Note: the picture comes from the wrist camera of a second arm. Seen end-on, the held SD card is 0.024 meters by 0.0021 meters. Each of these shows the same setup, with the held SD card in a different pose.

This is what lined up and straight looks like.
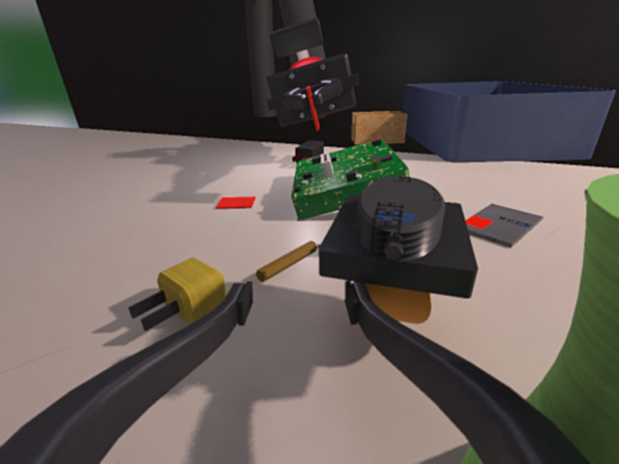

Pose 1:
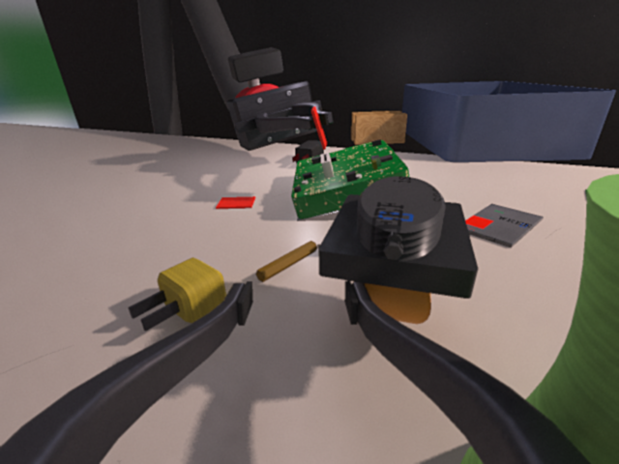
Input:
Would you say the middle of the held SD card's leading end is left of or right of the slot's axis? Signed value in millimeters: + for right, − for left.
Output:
2
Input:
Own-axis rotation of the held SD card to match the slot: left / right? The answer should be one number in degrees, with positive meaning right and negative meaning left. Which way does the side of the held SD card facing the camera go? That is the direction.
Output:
4
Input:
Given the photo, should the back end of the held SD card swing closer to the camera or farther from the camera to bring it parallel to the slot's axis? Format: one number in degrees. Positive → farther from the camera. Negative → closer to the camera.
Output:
0

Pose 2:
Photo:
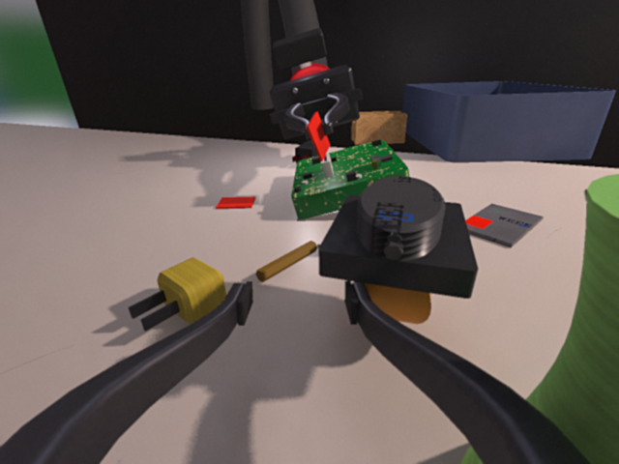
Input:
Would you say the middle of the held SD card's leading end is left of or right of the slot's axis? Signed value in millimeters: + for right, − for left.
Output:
1
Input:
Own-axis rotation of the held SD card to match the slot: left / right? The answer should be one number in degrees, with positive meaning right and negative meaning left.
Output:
23
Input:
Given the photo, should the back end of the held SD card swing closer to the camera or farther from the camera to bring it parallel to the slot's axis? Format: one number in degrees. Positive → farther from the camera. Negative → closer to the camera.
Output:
13

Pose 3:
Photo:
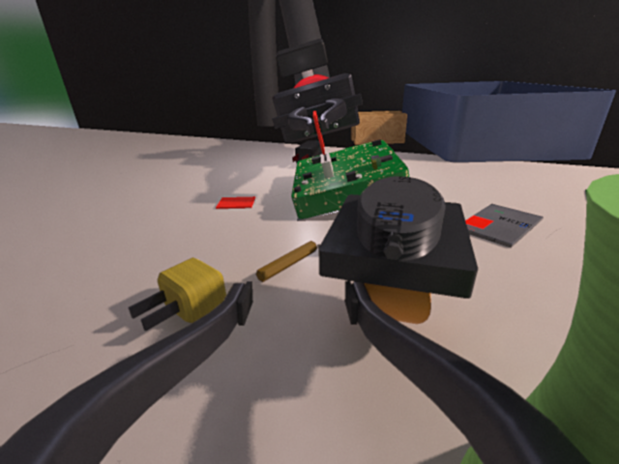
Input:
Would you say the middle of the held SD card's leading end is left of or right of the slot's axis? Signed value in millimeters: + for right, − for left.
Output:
0
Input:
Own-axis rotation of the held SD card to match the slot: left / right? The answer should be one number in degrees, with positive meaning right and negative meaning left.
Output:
0
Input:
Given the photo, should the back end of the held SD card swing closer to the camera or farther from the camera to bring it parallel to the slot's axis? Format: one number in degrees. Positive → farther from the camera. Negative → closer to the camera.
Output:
0

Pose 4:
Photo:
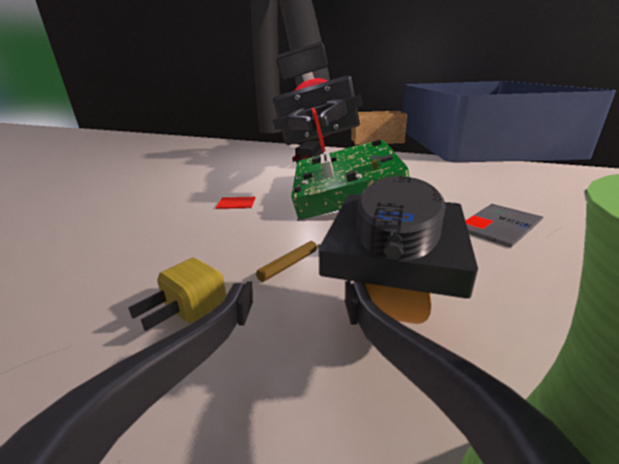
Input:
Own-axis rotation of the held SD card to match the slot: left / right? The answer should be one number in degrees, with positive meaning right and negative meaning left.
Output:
-4
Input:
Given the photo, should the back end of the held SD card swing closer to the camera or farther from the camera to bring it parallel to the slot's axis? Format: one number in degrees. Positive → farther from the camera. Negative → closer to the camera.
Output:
3

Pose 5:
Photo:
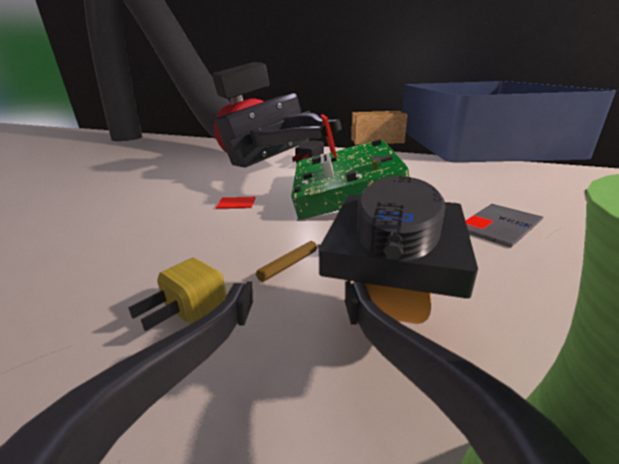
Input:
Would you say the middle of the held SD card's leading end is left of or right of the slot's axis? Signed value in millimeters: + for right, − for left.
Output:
8
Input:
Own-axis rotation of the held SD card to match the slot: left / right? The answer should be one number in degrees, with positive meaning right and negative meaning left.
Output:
-7
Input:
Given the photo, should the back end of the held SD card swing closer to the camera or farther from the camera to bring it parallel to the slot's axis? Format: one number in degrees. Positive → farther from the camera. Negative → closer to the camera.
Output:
0

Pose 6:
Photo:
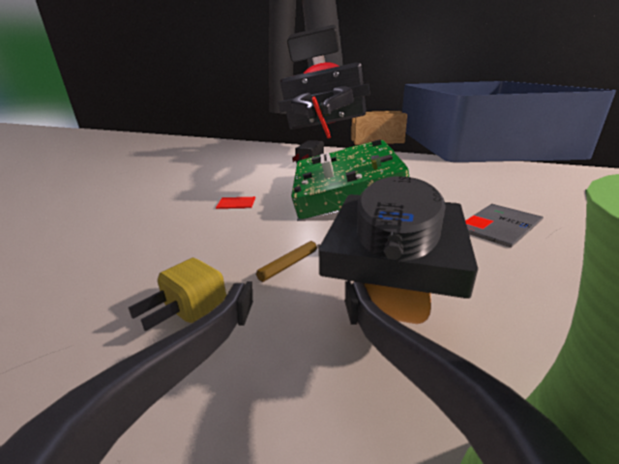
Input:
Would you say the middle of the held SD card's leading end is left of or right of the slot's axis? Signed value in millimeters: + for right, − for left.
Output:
7
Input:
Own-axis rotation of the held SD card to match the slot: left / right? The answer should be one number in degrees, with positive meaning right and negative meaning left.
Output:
0
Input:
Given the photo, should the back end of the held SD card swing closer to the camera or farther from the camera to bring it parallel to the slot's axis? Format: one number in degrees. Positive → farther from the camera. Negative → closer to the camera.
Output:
0

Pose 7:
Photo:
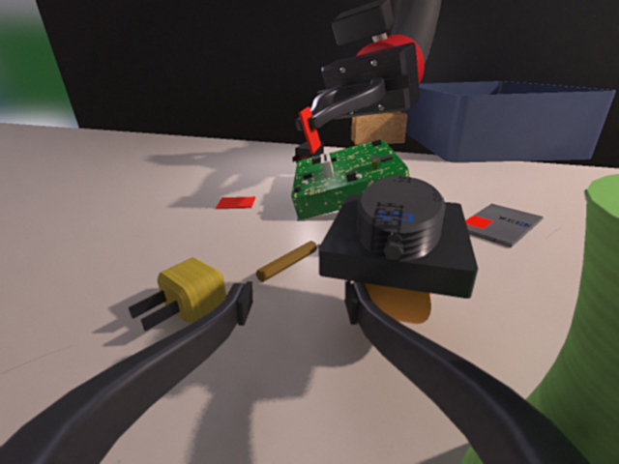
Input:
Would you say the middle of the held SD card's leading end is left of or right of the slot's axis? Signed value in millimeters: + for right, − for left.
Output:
-6
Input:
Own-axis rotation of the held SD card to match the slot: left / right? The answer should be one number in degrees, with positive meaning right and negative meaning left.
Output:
15
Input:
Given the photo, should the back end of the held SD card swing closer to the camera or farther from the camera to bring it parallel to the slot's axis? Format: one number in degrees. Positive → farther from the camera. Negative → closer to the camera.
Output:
-1
